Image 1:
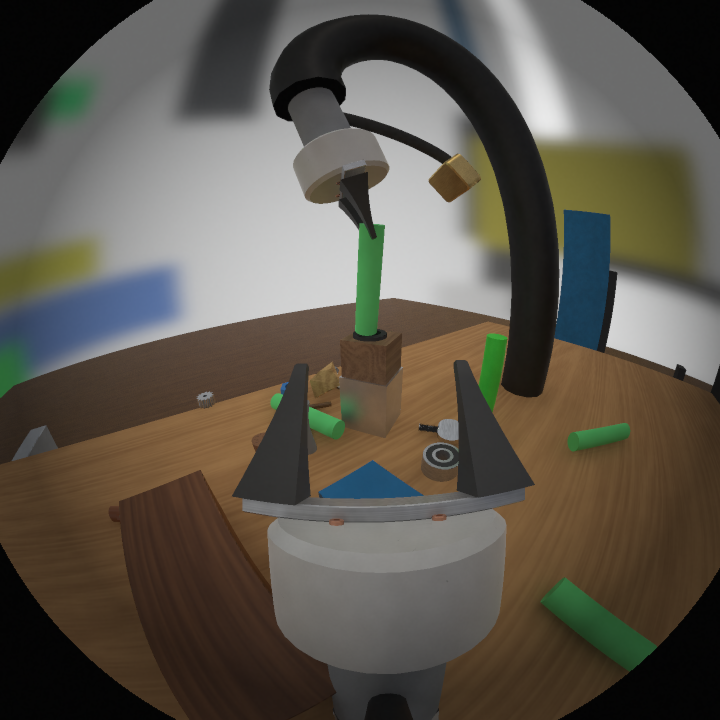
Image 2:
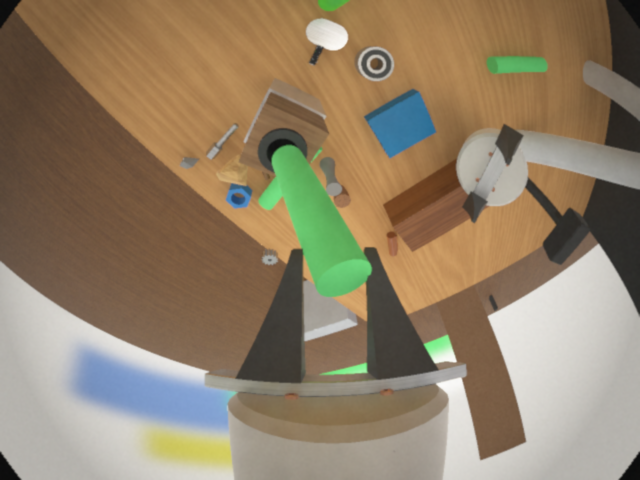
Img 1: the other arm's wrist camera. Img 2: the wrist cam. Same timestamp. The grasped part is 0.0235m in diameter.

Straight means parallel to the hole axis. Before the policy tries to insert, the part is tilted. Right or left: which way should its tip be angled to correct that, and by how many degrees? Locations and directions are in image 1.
Right, 3 degrees
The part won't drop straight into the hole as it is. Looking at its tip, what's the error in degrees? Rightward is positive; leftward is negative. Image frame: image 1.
-3°
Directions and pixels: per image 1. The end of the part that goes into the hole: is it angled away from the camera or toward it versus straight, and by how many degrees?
Away from the camera, 12°
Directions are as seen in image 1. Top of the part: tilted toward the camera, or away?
Toward
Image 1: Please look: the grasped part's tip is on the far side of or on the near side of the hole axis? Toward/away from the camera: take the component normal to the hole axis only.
near side
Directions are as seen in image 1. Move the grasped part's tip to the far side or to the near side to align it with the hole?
far side
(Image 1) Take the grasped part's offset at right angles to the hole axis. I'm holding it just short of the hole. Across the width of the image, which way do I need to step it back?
To the right.
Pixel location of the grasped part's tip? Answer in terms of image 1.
[366, 330]
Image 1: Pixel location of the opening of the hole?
[369, 332]
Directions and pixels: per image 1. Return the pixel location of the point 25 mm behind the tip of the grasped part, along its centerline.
[367, 308]
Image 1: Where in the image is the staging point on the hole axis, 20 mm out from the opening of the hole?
[369, 314]
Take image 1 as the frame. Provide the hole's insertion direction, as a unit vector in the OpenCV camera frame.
[0.01, 0.94, 0.35]
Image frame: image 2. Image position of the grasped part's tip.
[287, 160]
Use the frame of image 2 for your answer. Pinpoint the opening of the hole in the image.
[282, 153]
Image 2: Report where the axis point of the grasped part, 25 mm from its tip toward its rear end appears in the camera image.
[294, 175]
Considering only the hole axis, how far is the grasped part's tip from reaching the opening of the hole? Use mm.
3.3 mm
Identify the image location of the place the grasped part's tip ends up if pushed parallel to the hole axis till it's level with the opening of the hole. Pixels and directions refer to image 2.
[287, 158]
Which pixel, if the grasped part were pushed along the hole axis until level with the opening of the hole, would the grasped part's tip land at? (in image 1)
[366, 333]
